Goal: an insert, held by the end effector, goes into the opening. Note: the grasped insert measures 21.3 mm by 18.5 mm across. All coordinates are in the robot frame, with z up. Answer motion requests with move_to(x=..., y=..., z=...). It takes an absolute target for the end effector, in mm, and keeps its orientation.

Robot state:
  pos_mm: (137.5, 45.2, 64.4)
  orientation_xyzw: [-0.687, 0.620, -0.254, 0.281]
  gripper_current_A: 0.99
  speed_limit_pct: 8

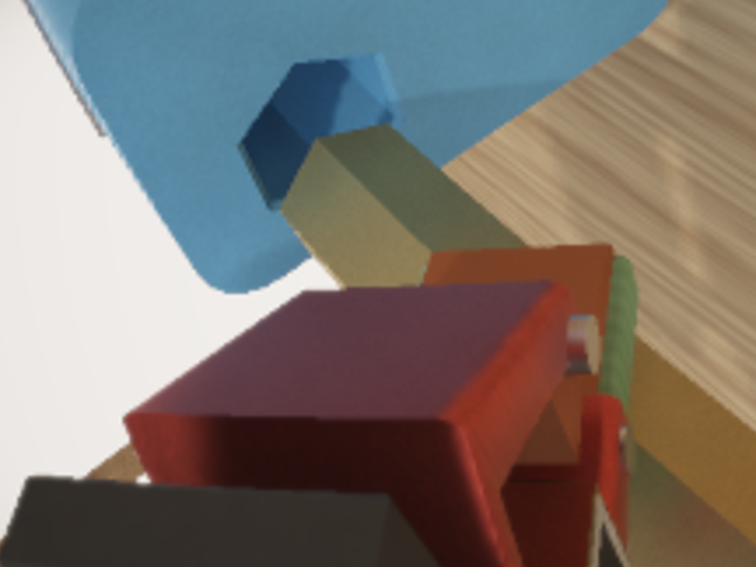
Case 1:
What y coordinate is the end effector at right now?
45.2 mm
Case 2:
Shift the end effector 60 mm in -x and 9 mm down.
move_to(x=77.5, y=45.2, z=55.4)
